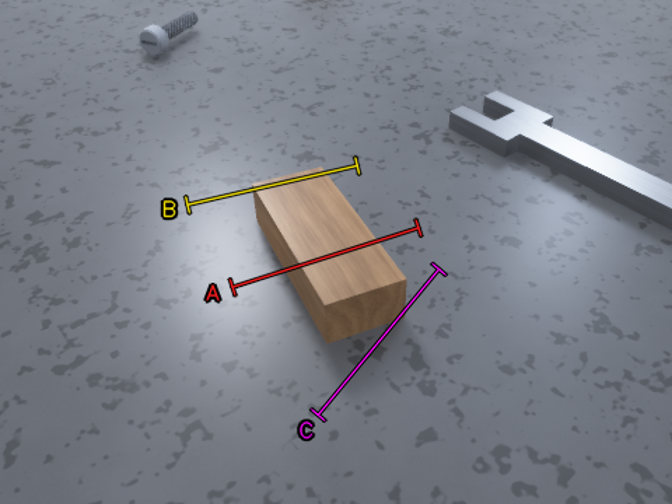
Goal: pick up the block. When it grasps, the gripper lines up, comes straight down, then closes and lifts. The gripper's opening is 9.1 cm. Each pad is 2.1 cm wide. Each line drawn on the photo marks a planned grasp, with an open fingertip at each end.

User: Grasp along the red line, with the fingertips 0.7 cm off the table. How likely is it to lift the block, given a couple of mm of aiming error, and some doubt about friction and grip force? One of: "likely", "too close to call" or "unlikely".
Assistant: likely
